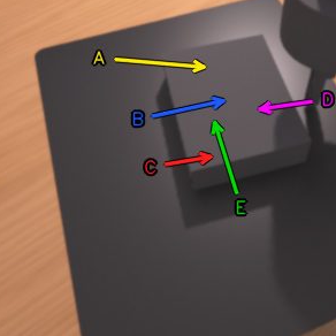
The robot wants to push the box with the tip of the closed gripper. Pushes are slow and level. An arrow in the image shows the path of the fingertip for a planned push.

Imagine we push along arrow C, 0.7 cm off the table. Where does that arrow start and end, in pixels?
From (166, 164) to (210, 156)

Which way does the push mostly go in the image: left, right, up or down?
right

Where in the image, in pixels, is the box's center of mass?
(231, 106)

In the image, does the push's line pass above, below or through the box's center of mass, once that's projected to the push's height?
Below it

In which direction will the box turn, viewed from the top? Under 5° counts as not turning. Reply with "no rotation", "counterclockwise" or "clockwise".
counterclockwise
